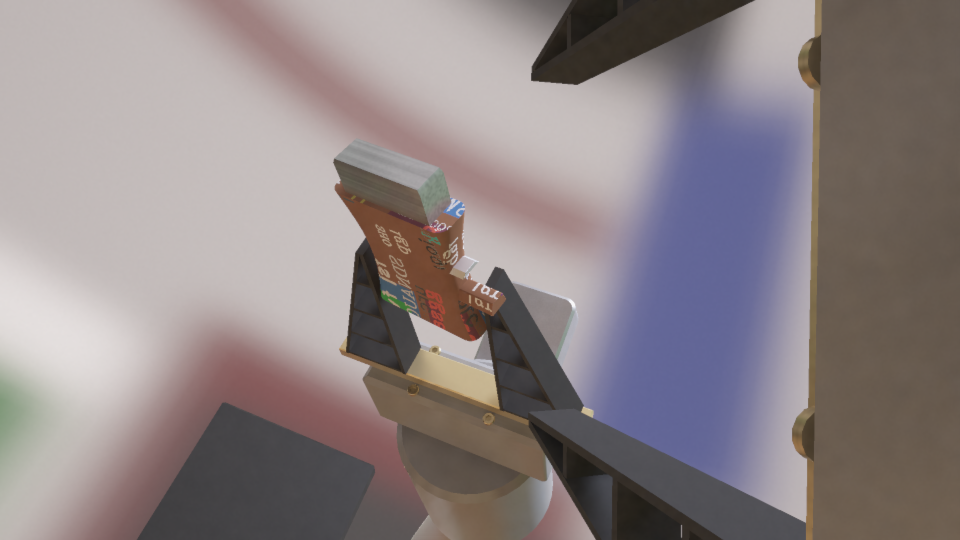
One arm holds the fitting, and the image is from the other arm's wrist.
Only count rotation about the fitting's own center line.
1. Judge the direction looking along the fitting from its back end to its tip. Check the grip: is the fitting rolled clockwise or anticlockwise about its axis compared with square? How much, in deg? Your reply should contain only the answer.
anticlockwise, 10°
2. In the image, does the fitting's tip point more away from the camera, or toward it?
toward
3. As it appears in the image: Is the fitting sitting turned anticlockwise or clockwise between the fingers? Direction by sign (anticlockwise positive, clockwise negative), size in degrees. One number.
-10
